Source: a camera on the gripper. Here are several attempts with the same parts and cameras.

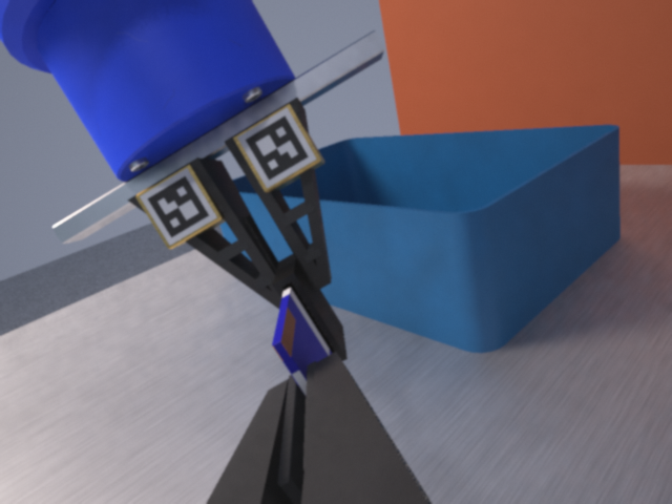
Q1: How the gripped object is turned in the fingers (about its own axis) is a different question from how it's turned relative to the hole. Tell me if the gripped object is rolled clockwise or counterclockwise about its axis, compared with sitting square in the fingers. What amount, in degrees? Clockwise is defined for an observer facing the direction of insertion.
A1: Clockwise, 1°
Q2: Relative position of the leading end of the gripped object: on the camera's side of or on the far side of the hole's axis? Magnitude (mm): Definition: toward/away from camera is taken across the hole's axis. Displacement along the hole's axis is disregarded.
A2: Far side, 0.1 mm
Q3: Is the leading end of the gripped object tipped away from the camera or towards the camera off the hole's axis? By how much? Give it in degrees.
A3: 0°
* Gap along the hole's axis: 2.7 mm

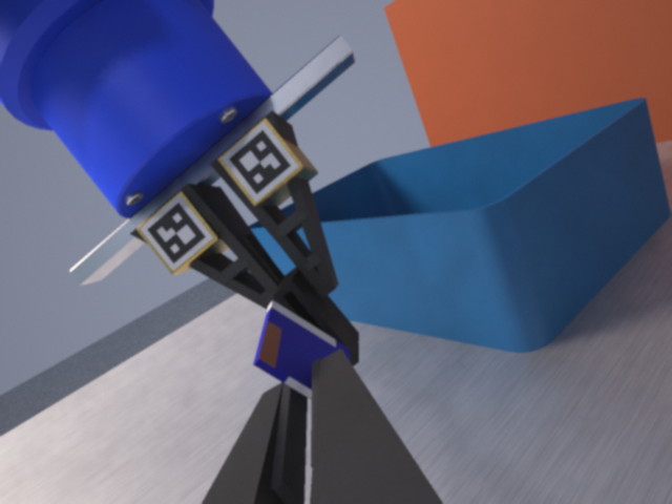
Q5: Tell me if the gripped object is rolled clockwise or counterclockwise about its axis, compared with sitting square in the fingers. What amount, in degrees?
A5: Counterclockwise, 24°
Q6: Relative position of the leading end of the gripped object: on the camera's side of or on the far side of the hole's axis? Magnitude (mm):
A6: Camera's side, 0.4 mm
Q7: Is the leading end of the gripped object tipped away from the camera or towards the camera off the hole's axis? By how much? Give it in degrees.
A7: Towards, 3°
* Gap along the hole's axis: 1.4 mm

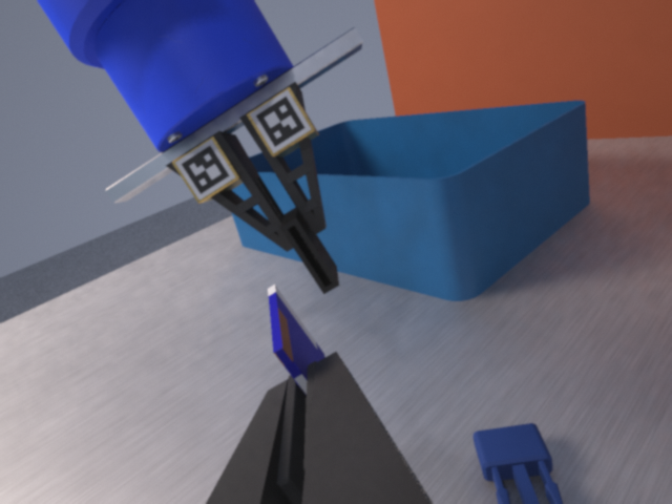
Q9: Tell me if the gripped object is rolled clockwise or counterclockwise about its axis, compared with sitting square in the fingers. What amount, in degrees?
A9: 0°
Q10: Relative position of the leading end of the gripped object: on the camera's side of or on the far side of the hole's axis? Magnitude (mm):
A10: Far side, 4.5 mm
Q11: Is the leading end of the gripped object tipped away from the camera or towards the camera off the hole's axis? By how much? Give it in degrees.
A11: Towards, 2°
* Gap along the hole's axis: 44.4 mm

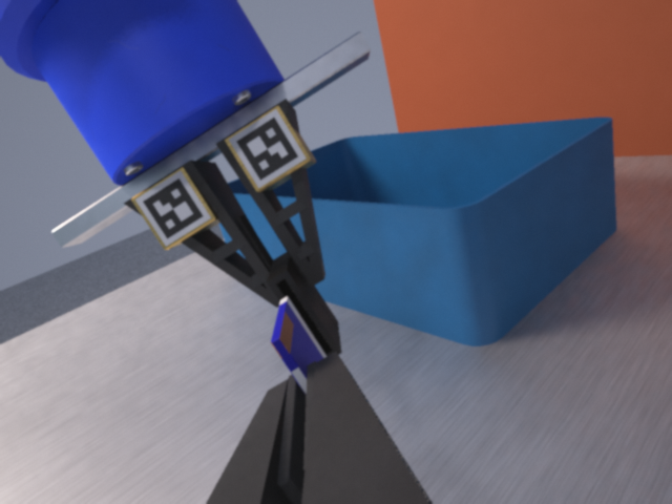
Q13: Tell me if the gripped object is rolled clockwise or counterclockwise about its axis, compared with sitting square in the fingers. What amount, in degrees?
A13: 0°
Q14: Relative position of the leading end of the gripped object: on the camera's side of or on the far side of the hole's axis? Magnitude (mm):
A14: Far side, 2.4 mm
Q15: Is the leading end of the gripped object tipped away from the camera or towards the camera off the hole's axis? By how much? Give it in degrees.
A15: Away, 5°
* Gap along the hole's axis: 6.1 mm

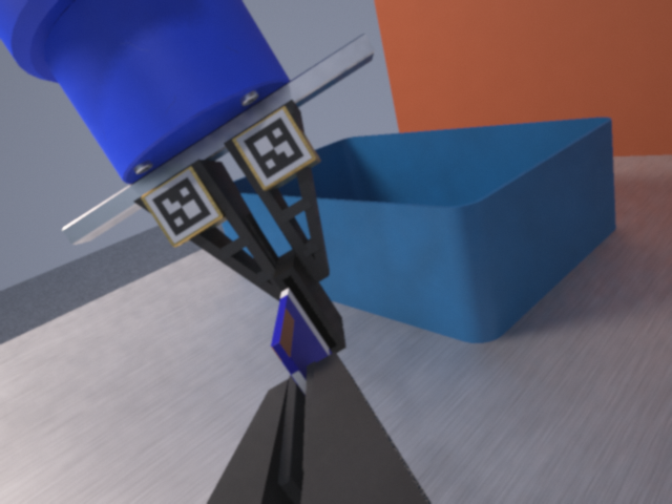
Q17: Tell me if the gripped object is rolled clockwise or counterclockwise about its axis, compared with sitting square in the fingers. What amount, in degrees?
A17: 0°
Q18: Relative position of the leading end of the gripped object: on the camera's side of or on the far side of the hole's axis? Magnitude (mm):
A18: 0.0 mm
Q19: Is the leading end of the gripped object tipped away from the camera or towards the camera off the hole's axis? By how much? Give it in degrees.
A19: 0°
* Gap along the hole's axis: 9.3 mm

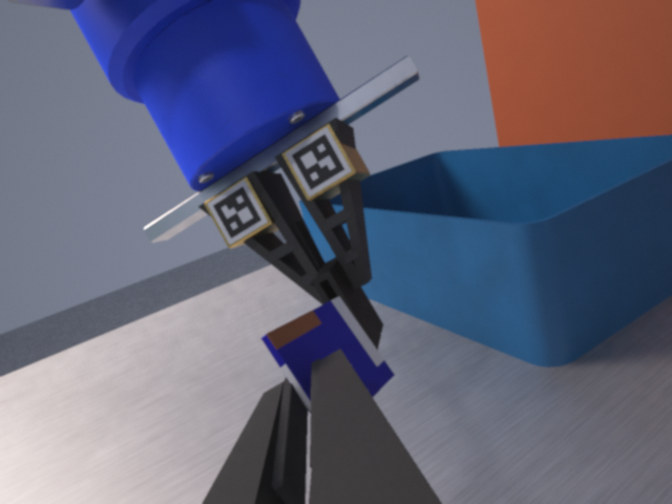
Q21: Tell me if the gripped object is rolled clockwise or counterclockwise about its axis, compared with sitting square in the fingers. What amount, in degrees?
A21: Counterclockwise, 6°
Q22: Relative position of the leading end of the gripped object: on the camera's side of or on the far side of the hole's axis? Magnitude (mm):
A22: Camera's side, 5.1 mm
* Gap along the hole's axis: 20.2 mm

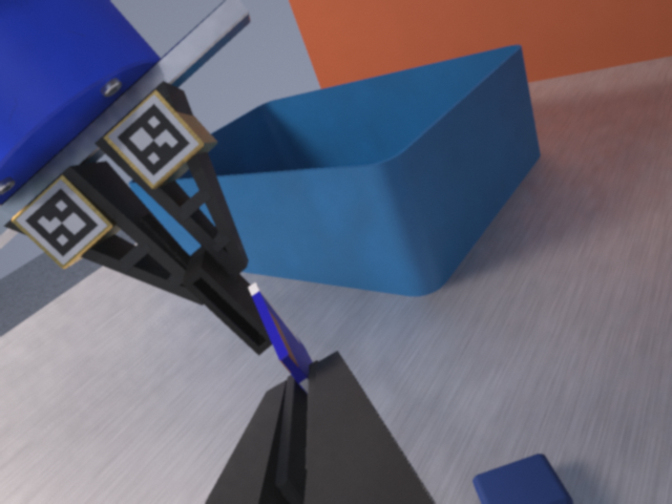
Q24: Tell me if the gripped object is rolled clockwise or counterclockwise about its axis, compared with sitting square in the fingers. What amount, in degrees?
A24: Clockwise, 2°
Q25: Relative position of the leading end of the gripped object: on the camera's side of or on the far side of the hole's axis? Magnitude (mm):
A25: Far side, 0.8 mm
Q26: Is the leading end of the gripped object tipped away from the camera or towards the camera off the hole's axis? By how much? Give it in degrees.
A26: Towards, 4°
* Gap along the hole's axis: 2.9 mm

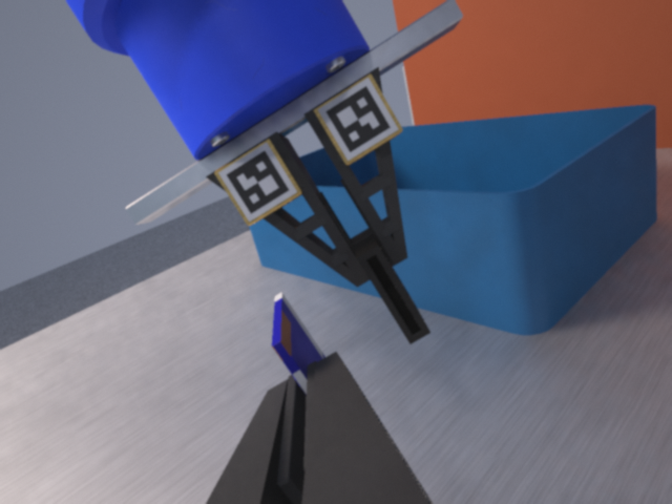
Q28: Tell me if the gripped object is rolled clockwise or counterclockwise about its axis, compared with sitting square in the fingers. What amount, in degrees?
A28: 0°
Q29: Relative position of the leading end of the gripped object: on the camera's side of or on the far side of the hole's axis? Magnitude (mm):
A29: Far side, 4.3 mm
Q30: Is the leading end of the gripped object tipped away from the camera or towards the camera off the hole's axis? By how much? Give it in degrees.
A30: Away, 2°
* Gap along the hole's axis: 2.2 mm
